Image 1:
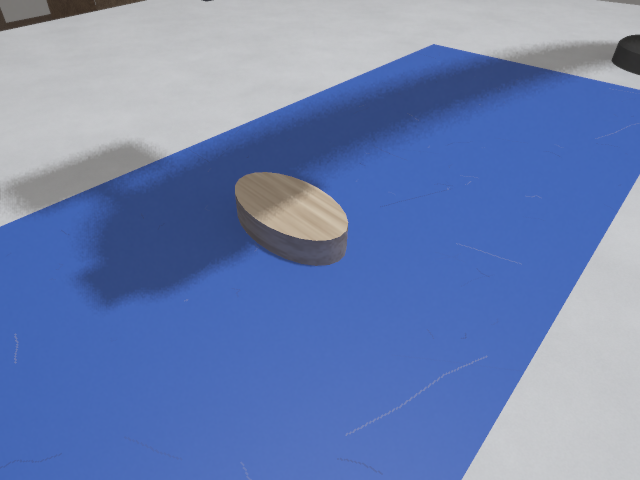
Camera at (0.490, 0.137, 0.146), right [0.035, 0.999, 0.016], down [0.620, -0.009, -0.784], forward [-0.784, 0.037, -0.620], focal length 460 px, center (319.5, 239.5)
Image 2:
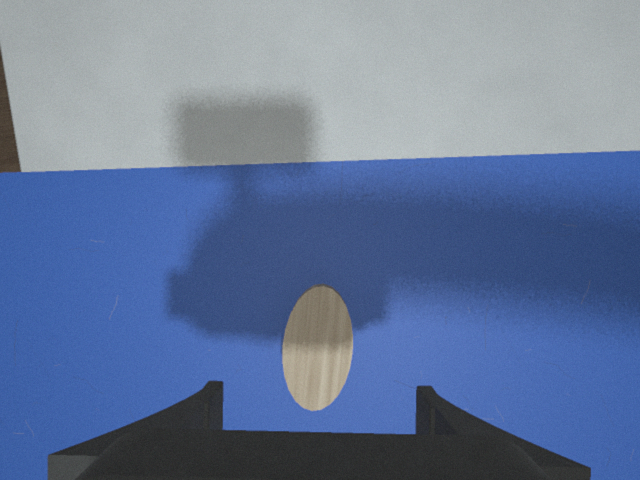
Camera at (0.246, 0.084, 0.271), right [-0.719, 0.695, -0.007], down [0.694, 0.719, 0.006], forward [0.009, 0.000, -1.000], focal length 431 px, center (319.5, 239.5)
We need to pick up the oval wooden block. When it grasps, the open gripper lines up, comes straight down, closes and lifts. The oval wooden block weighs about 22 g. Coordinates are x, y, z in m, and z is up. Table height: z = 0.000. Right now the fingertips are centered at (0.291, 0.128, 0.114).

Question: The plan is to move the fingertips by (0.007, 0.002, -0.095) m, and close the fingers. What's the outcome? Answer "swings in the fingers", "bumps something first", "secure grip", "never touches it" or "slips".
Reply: never touches it

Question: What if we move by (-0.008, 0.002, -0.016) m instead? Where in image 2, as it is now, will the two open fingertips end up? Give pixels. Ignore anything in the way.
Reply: (249, 382) and (424, 386)

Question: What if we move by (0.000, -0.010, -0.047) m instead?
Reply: (231, 352) and (379, 356)

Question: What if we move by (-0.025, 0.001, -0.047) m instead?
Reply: (285, 332) and (433, 335)

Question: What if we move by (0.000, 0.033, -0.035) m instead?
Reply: (292, 429) and (450, 433)

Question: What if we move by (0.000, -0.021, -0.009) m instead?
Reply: (191, 358) and (372, 362)

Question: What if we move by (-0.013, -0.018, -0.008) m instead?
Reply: (219, 341) and (402, 345)
